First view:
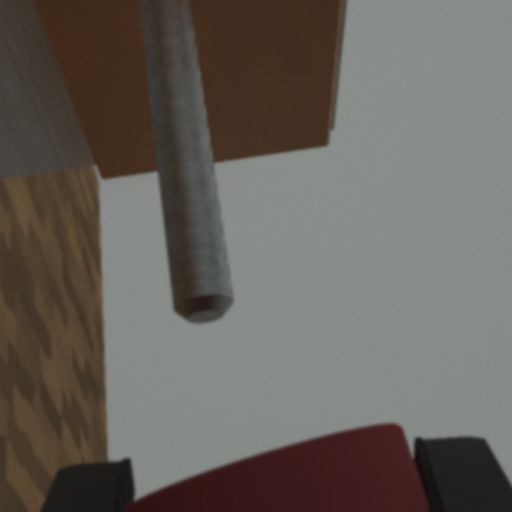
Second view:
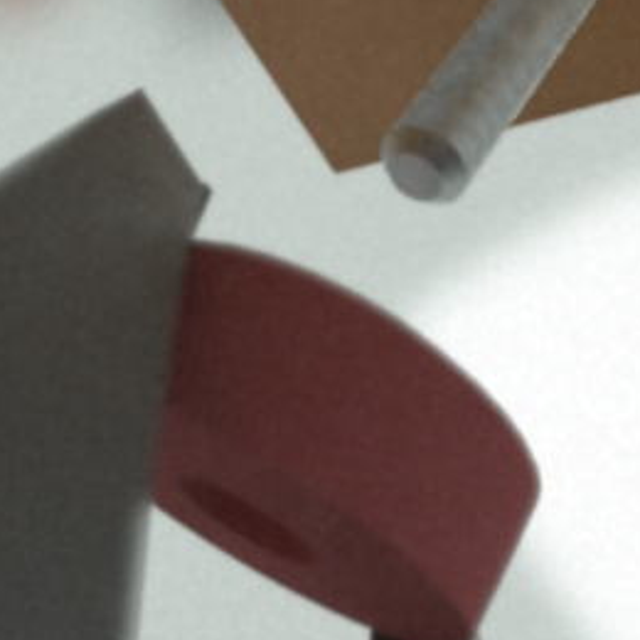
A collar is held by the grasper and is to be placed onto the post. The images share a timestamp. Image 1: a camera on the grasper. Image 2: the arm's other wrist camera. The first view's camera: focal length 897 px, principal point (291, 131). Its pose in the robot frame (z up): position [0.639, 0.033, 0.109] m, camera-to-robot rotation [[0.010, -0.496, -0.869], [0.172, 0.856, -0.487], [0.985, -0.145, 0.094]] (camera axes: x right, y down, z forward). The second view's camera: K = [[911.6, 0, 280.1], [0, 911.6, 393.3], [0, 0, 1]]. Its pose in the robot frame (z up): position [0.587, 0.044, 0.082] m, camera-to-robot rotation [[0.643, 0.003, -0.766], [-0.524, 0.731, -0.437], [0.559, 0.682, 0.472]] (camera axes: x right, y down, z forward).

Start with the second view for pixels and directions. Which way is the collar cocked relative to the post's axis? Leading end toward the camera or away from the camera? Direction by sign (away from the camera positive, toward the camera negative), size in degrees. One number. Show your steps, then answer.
If it were straight, the collar would be seen about 62° from end-on
It's seen about 69° from end-on
Its tail end leans 69 - 62 = 7° away from the camera, so its leading end points toward the camera
Answer: -7
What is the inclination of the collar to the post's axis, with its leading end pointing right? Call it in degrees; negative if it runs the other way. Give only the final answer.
-3
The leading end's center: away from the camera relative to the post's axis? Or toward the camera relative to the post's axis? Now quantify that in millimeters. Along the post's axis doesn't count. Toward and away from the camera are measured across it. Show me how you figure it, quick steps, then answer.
The second view: leading end at (324, 393), post at (414, 178)
The first view: leading end at (264, 468), post at (205, 317)
Let g be the gap along the axis, d the offset away from the second view's camera, and s the offset to the right in the second view
s ≈ 3.3 mm
In the second view it looks 13.4 mm out along the axis: 0.75 g + 0.66 d - 0.02 s = 13.4
In the first view it looks 15.3 mm out along the axis: 0.95 g + 0.26 d - 0.18 s = 15.3
Solving: g = 16.2 mm, d = 2.0 mm
Answer: away, 2.0 mm
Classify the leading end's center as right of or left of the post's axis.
right
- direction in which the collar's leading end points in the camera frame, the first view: [-0.28, -0.87, 0.41]
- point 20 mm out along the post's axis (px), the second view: (255, 395)
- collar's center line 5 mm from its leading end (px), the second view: (284, 460)
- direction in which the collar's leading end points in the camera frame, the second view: [0.50, -0.80, 0.33]
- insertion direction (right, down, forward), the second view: [0.52, -0.73, 0.44]
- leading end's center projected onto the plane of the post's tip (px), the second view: (442, 222)
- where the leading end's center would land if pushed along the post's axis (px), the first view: (240, 311)
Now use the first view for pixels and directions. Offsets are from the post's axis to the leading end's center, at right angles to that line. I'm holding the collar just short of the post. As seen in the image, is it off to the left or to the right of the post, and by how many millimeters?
To the right, 3.8 mm
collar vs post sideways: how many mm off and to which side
3.8 mm, right
